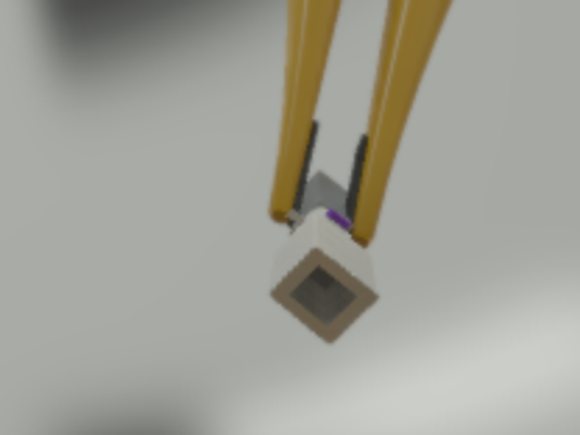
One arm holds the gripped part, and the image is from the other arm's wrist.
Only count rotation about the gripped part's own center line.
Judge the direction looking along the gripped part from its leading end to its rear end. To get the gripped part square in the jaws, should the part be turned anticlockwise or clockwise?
anticlockwise
